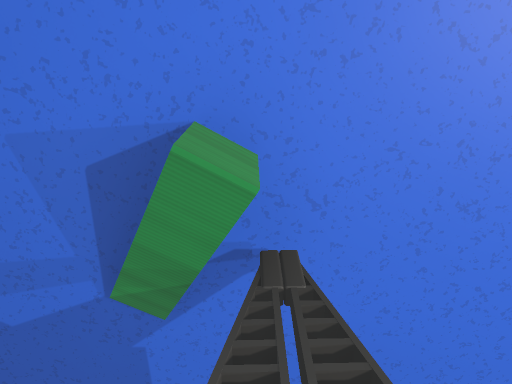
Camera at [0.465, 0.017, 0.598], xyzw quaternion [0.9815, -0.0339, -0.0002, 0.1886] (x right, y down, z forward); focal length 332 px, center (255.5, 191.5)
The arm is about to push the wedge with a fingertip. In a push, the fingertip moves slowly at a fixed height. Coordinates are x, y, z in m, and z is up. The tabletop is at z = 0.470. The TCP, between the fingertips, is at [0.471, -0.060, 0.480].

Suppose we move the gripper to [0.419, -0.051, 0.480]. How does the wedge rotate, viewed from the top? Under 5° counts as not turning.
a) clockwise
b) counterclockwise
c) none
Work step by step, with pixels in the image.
The push goes from [278, 258] to [150, 246].
In the image, it goes mostly left.
The center of mass is at [185, 219].
The push's line passes below the center of mass.
Pushing left, below the center of mass, turns it clockwise.
Answer: a
